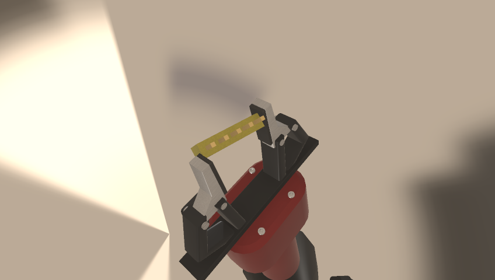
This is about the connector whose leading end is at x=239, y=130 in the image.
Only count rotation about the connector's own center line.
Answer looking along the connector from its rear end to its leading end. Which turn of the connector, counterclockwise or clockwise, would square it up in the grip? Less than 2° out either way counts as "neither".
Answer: clockwise

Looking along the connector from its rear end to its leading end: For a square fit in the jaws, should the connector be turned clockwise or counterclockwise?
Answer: clockwise
